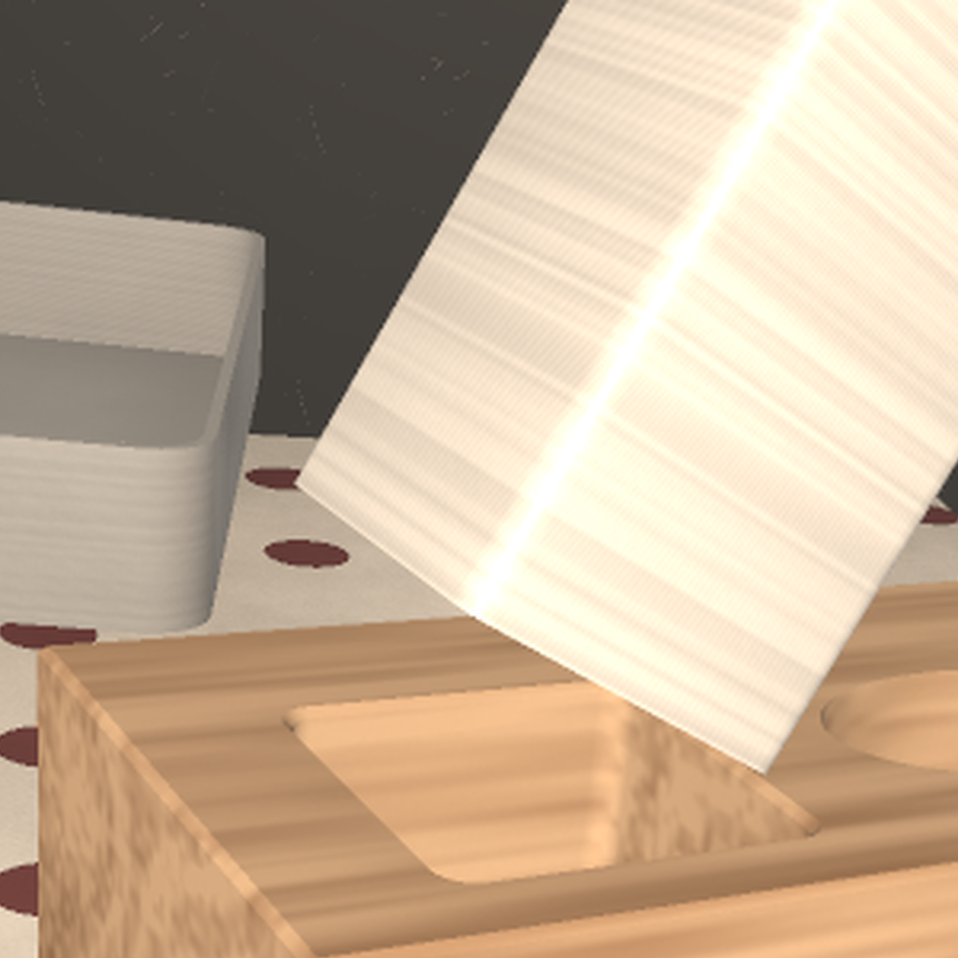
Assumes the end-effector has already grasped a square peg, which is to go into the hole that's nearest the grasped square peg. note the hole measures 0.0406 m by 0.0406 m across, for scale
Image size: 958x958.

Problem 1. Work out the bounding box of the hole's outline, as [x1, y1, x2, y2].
[282, 681, 823, 881]

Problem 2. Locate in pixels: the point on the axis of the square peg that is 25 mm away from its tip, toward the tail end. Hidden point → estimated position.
(661, 404)

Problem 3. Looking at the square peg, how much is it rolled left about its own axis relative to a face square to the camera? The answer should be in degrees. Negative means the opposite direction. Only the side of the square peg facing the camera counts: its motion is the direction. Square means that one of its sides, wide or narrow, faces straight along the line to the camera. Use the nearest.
-34

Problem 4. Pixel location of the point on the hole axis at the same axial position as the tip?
(562, 631)

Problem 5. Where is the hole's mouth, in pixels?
(547, 770)

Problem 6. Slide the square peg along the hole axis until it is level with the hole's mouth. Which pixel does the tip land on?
(515, 768)

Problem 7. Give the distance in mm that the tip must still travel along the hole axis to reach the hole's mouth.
14.9 mm

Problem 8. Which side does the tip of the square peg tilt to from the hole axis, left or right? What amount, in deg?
25° left

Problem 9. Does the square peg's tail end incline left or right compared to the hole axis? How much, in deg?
25° right

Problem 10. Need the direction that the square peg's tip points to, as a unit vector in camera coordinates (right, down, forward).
[-0.52, 0.84, 0.14]

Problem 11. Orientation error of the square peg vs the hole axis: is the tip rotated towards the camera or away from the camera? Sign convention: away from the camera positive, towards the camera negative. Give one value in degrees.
-16

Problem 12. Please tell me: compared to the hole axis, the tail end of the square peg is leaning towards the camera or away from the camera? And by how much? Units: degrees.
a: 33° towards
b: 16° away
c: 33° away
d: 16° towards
b

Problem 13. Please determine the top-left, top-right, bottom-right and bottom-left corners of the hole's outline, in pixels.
(282, 712), (623, 681), (823, 830), (453, 881)

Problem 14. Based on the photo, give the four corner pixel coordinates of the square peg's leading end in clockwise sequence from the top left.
(285, 477), (578, 640), (776, 781), (466, 612)

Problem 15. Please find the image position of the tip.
(529, 628)

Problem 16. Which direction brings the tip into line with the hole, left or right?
right

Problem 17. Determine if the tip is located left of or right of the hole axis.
left

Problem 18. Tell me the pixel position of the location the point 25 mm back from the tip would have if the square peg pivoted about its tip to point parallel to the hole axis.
(554, 374)
